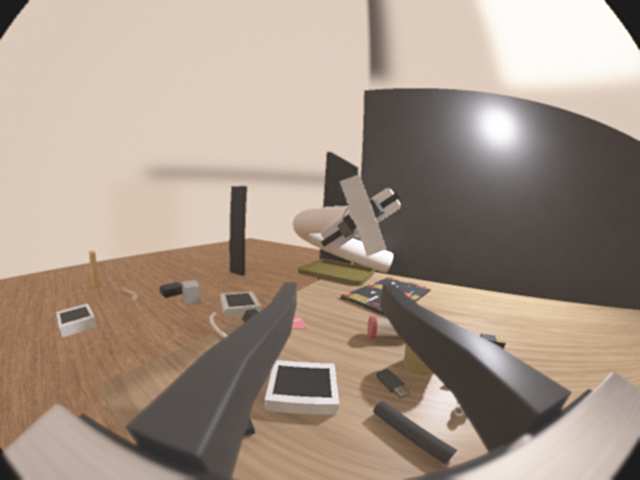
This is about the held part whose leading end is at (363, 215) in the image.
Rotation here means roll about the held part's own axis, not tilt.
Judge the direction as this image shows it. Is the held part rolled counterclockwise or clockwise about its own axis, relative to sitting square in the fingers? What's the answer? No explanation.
clockwise
